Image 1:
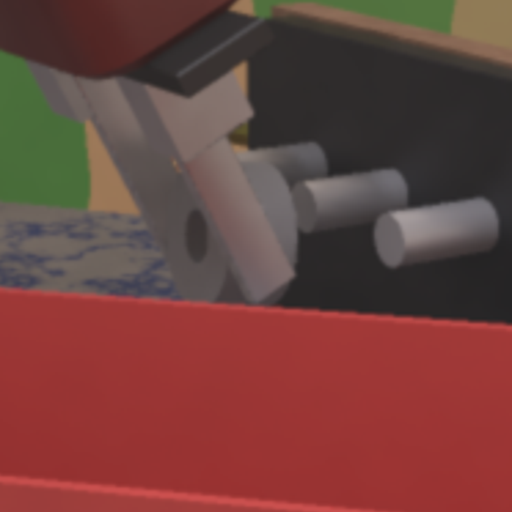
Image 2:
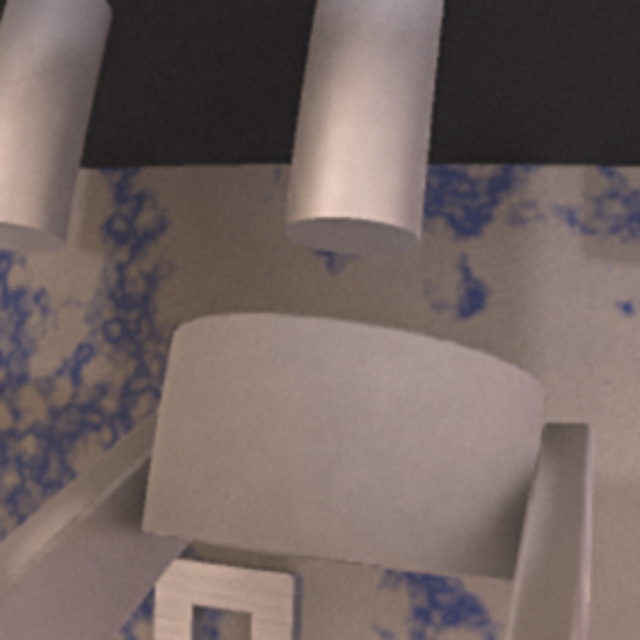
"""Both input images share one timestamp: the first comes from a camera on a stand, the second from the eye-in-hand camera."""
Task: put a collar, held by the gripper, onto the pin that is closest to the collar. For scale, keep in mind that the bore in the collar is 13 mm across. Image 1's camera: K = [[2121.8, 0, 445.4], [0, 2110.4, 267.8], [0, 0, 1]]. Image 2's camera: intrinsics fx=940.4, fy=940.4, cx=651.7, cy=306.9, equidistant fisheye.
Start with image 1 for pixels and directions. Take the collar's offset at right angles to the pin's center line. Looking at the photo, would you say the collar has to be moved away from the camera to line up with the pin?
No
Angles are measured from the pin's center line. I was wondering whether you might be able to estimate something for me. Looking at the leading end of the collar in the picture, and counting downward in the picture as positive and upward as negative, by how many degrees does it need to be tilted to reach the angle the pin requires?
-6.6°
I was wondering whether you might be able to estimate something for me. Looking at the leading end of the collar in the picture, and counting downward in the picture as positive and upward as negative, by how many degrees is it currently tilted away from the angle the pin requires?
+6.6°
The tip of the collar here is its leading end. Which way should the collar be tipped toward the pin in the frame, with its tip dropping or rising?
rising
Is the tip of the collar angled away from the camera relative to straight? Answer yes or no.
no
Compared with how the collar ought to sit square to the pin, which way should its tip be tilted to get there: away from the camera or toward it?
Away from the camera
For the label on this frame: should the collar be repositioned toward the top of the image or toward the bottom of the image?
Top
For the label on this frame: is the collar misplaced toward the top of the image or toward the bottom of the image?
Bottom
